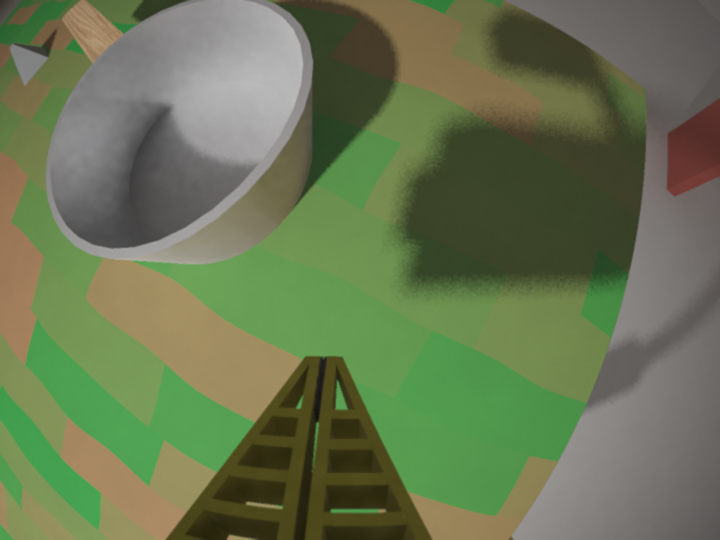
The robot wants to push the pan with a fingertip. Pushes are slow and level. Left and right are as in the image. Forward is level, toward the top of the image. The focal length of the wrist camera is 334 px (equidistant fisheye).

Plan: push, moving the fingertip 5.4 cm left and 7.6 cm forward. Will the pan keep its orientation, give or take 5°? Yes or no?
Yes
